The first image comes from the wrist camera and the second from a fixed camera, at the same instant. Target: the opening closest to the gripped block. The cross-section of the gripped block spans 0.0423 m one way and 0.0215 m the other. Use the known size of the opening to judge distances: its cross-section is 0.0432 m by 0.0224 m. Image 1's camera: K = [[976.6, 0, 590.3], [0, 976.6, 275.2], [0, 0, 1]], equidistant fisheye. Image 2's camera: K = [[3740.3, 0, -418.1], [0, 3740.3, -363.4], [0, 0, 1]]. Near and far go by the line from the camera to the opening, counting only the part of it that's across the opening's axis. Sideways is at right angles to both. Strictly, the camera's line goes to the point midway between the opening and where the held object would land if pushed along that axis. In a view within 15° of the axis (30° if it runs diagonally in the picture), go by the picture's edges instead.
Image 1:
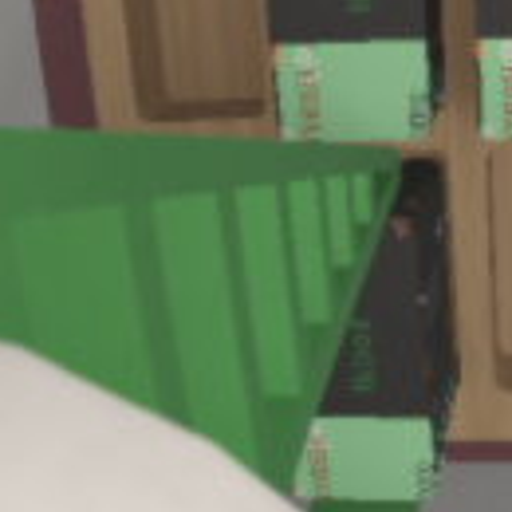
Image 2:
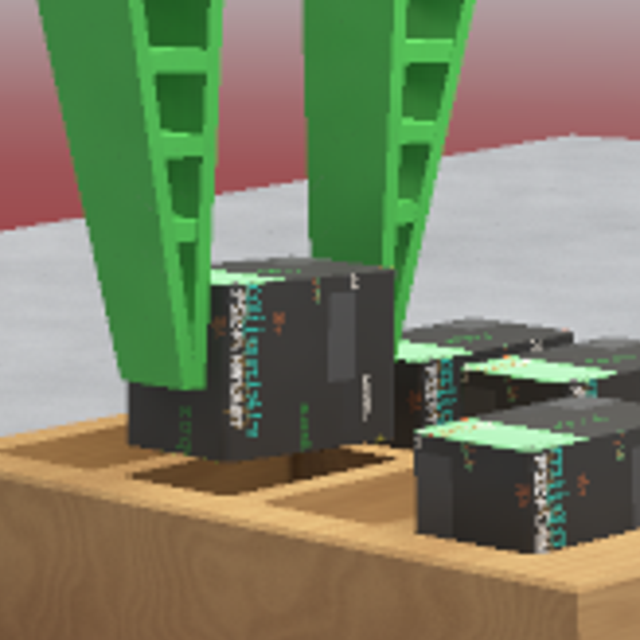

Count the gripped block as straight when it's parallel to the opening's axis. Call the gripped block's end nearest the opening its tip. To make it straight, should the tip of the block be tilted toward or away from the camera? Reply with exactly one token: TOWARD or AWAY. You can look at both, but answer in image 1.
TOWARD
